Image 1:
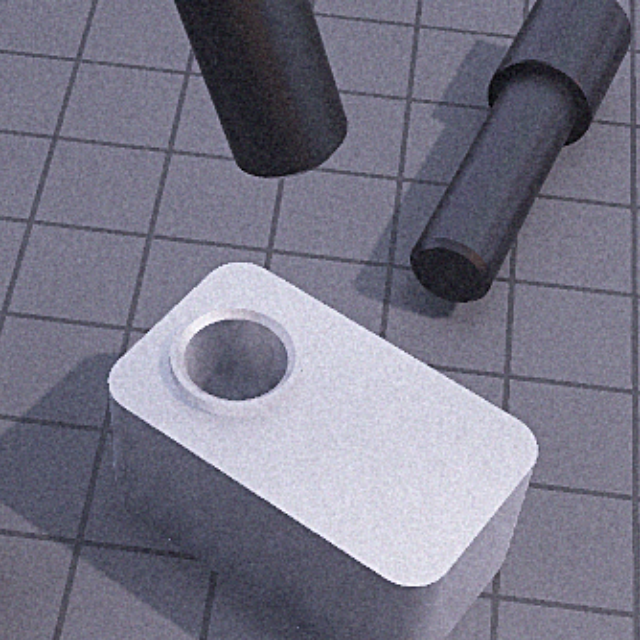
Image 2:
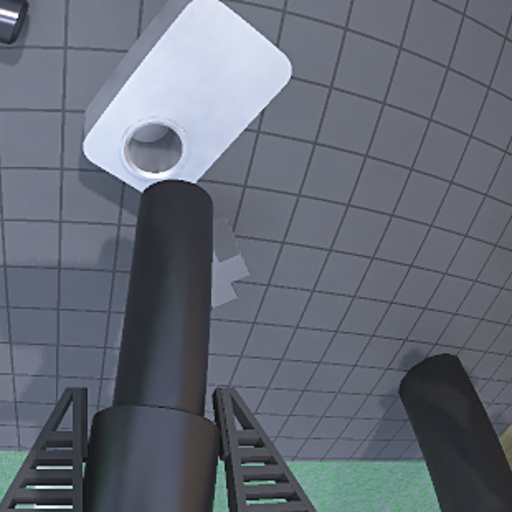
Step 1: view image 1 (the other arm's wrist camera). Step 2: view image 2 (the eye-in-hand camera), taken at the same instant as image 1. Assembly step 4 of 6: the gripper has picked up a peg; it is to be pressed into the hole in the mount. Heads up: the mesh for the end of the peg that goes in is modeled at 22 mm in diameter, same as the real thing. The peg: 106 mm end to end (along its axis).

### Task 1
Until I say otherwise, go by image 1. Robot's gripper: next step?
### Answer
Tilt the peg's back end 19° right and 9° towards the camera, pivoting on its tip. Move the peg 9 mm left. Then slide it straight in.
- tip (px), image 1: (293, 147)
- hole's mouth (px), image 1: (236, 354)
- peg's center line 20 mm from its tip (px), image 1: (261, 55)
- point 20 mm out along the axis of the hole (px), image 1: (238, 293)
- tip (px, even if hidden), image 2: (176, 201)
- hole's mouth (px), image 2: (155, 150)
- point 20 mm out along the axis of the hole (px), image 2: (161, 170)
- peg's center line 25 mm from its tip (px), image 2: (171, 268)
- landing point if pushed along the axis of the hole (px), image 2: (155, 130)
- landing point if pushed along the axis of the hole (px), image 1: (277, 355)
